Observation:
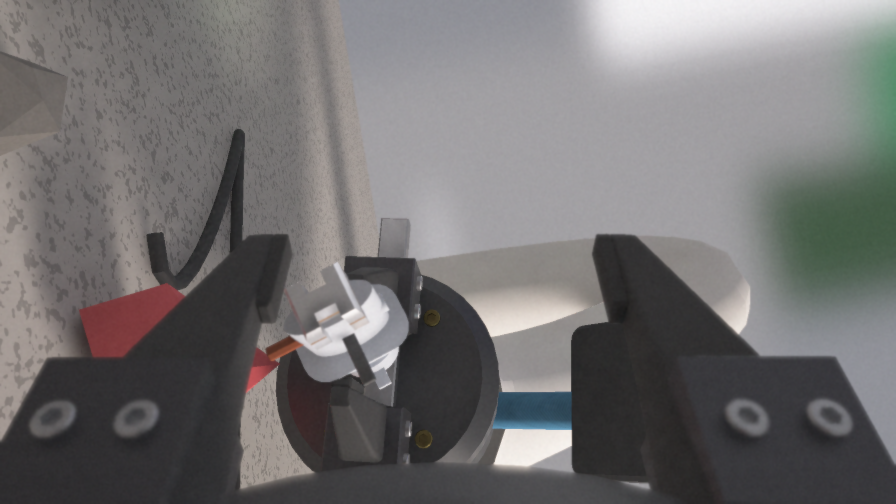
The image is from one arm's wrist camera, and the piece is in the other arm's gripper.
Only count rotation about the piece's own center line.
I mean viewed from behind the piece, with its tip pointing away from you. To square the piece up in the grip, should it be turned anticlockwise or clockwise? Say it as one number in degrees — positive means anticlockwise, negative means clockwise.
+31
